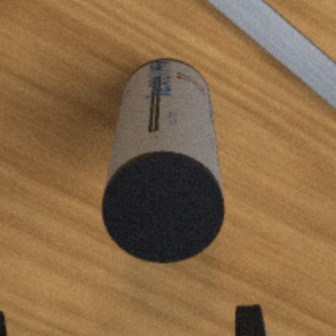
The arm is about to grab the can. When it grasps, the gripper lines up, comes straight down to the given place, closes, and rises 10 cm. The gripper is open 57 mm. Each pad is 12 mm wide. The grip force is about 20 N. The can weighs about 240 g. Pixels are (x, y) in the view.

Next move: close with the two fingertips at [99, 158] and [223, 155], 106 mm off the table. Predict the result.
It's held firmly, and lifts cleanly.
